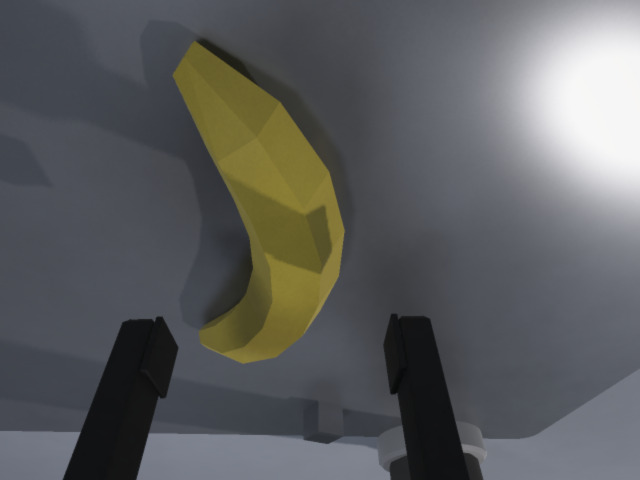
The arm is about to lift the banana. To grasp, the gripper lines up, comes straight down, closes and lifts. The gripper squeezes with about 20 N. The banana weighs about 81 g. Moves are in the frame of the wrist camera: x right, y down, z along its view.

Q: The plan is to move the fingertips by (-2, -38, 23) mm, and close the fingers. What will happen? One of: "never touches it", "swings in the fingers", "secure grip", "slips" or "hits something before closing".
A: secure grip

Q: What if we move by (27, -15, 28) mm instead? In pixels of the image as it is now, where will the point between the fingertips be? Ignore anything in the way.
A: (361, 273)

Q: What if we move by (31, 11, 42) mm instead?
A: (368, 333)

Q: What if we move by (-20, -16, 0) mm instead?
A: (210, 274)

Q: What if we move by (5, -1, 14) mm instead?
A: (298, 318)
